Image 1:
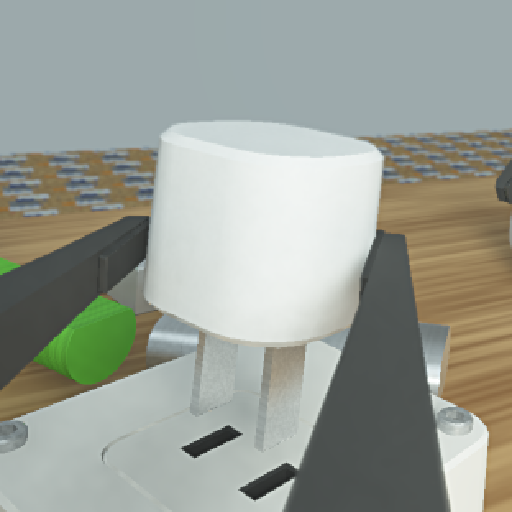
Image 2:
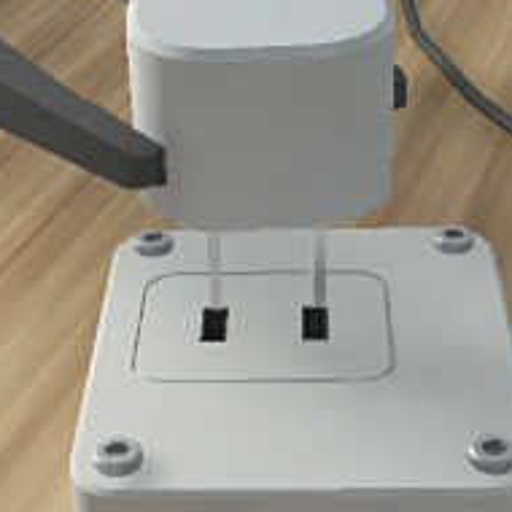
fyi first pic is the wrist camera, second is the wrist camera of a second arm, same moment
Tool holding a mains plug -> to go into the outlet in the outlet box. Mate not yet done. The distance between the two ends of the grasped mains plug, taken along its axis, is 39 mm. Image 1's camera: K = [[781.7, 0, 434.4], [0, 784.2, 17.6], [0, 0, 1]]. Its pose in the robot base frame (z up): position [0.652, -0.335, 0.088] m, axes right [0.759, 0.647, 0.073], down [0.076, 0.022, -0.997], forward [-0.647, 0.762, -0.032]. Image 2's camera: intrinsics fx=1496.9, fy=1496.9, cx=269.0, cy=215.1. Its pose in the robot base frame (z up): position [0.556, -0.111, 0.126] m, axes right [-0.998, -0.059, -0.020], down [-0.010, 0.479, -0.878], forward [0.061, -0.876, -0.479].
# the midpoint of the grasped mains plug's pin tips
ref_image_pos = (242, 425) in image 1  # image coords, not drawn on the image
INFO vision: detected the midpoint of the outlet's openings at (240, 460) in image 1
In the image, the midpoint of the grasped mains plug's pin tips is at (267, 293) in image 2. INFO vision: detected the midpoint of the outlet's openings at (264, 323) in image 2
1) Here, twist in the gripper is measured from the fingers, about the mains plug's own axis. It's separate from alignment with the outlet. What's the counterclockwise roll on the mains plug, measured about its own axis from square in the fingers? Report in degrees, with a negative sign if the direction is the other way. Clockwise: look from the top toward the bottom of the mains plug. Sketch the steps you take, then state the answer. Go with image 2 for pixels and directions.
Across its bottom, its midline runs from (210, 296) to (323, 290)
Square in the fingers, that would run from (219, 313) to (313, 274)
So it's rolled about 32° clockwise
=> -32
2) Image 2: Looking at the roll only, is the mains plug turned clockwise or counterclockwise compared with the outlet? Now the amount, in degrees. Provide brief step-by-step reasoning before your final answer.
Across its bottom, its midline runs from (210, 296) to (323, 290)
Matched to the outlet, that would run from (210, 294) to (324, 293)
So it's rolled about 4° counterclockwise
=> counterclockwise, 4 degrees
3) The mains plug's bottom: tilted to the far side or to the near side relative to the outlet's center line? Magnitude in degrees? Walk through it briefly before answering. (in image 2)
Bottom at (267, 293)
30 mm back along its center line: (261, 77)
If it were straight, that would be at (261, 71)
The difference has a component of 5.9 px to the near side
At about 3.46 px/mm, that's 5.9 / 3.46 = 1.7 mm
Its top leans asin(1.7 / 30) = 3° that way, so its bottom points to the far side
=> far side, 3 degrees
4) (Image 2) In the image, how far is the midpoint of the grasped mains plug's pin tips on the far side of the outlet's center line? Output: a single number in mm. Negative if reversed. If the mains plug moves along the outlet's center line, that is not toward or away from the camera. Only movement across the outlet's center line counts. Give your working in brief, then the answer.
Image 2: bottom at (267, 293), outlet at (264, 323)
Image 1: bottom at (242, 425), outlet at (240, 460)
Let g be the gap along the axis, d the offset away from image 2's camera, and s the offset to the right in image 2
s ≈ 0.4 mm
In image 2 it looks 3.7 mm out along the axis: 0.84 g + 0.54 d = 3.7
In image 1 it looks 4.2 mm out along the axis: 0.85 g - 0.35 d + 0.39 s = 4.2
Solving: g = 4.6 mm, d = -0.3 mm
=> -0.3
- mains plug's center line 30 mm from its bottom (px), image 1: (266, 204)
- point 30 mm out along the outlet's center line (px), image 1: (255, 241)
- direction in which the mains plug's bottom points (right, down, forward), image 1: [-0.11, 0.99, -0.01]
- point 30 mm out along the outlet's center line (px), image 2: (259, 107)
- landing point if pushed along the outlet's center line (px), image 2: (268, 324)
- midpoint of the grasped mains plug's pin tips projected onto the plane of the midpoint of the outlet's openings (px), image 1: (240, 458)
